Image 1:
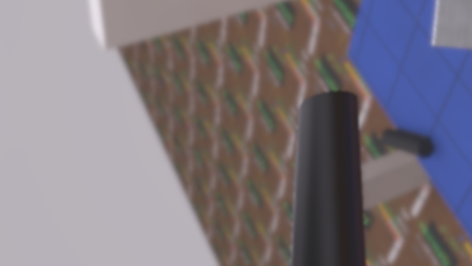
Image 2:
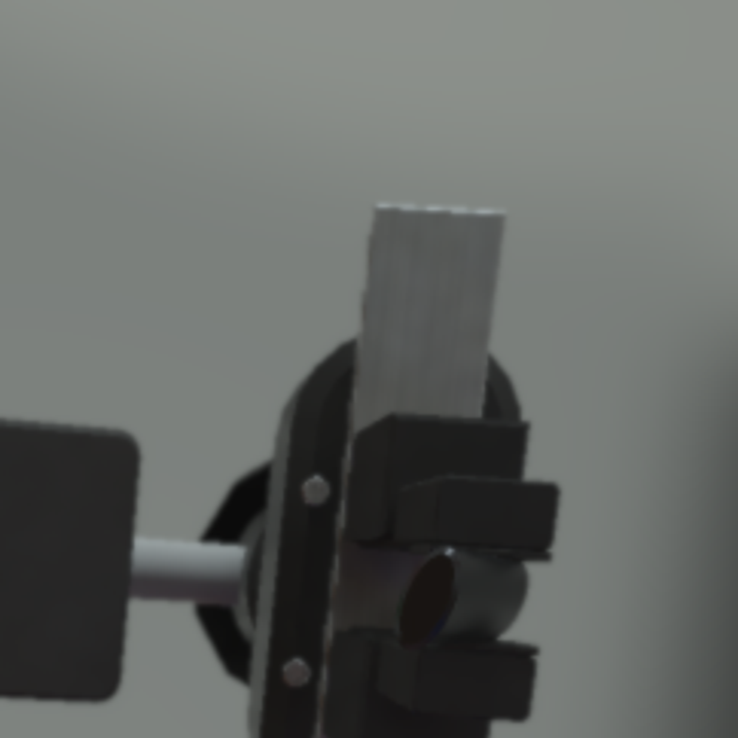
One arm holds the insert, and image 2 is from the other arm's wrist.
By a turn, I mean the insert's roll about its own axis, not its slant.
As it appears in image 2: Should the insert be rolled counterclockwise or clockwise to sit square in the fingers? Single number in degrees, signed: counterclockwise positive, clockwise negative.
17
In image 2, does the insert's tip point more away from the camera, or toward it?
toward
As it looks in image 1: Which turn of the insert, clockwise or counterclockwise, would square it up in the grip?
clockwise
